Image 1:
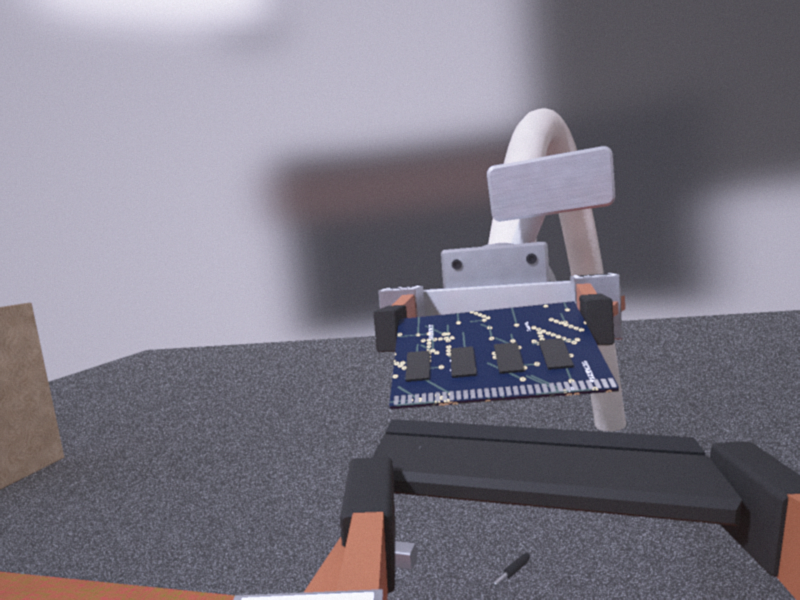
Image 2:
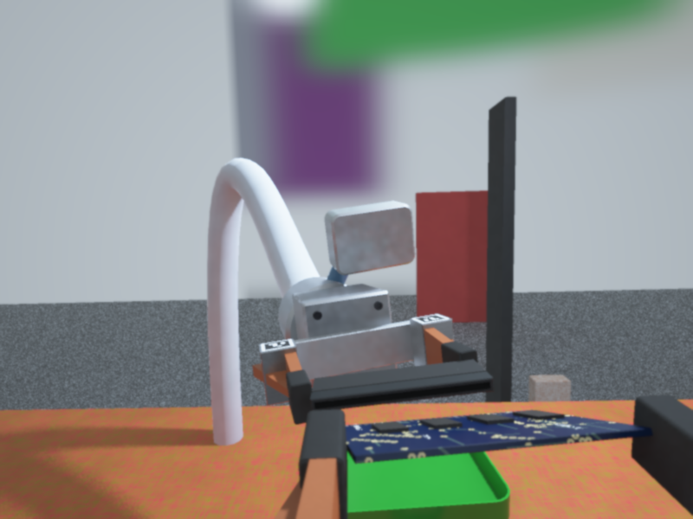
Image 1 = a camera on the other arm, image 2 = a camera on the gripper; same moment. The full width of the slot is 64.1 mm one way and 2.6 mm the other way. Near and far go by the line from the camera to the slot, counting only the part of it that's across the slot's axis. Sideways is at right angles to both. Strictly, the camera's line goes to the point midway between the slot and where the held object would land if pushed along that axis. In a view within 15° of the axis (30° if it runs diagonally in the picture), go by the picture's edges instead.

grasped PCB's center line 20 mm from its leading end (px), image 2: x=460, y=428
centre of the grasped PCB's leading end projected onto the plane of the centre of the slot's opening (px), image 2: x=423, y=393
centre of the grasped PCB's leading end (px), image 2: x=436, y=420
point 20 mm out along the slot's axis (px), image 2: x=411, y=419
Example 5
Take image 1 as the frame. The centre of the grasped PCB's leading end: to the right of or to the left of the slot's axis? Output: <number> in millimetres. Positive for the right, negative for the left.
-7.5
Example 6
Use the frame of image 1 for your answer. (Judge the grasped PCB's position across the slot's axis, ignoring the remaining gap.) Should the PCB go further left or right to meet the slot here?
right
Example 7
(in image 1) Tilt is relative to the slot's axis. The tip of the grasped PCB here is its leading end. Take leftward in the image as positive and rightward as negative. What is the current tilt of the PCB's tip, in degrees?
-7°
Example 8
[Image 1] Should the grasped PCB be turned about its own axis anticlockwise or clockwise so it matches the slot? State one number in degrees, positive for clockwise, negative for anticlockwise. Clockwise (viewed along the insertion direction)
-4
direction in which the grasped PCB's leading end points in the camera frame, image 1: [-0.06, 0.49, -0.87]
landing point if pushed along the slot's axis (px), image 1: x=499, y=436
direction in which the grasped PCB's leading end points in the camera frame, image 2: [-0.11, 0.27, 0.96]
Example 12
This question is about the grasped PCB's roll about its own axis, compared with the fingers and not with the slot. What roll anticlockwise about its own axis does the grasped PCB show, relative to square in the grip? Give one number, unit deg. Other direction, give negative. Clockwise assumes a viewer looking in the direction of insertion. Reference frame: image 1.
1
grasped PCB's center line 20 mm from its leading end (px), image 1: x=493, y=356
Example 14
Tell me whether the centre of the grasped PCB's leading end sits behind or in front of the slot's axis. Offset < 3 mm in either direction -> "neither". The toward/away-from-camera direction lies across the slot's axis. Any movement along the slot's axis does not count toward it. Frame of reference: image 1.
neither
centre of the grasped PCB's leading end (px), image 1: x=500, y=399
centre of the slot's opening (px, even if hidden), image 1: x=532, y=437
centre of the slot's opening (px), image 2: x=402, y=395
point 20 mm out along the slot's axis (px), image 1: x=529, y=401
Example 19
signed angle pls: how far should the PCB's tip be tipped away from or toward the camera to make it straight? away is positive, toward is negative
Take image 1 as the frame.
-18°
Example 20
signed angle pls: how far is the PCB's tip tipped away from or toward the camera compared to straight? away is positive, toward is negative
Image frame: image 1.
+18°
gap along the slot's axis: 21.6 mm
